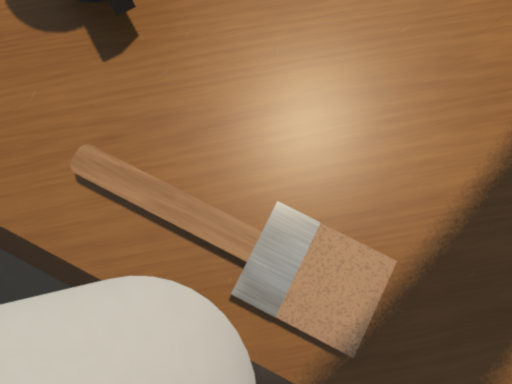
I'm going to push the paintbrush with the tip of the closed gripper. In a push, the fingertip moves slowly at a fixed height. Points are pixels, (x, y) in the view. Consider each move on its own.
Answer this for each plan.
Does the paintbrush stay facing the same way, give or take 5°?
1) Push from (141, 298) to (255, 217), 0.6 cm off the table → No
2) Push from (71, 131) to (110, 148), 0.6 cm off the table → Yes
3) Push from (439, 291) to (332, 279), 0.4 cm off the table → Yes
